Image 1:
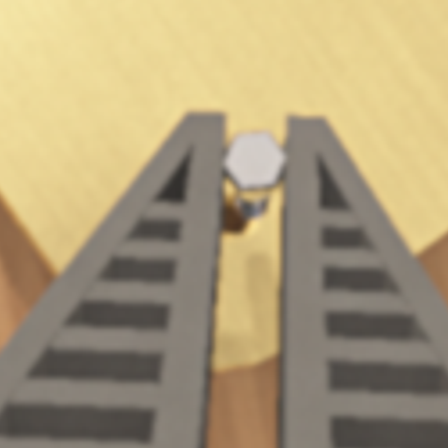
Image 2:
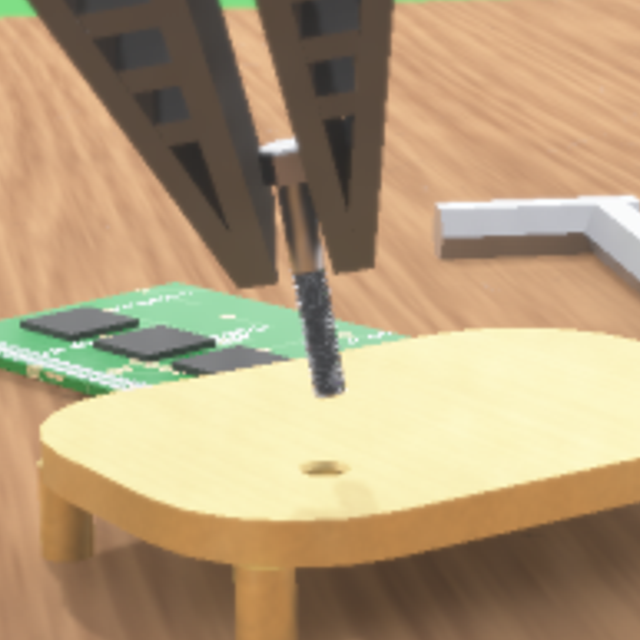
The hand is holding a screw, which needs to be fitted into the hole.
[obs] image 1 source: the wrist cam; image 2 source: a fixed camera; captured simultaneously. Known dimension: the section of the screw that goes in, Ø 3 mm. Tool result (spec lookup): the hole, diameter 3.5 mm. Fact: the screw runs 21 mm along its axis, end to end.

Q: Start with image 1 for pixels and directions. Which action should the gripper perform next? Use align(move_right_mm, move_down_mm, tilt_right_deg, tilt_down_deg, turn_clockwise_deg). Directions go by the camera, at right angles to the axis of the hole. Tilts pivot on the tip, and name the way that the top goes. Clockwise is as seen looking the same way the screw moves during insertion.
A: align(-0.5, -0.1, 10, -1, 0)
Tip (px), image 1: (252, 204)
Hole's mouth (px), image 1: (235, 216)
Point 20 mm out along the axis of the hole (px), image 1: (275, 174)
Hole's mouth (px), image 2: (323, 468)
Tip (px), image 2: (330, 393)
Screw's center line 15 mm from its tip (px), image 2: (299, 220)
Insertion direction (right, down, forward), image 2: [0.03, 0.94, 0.35]
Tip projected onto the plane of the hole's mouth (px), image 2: (329, 468)
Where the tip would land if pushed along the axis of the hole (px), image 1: (240, 217)
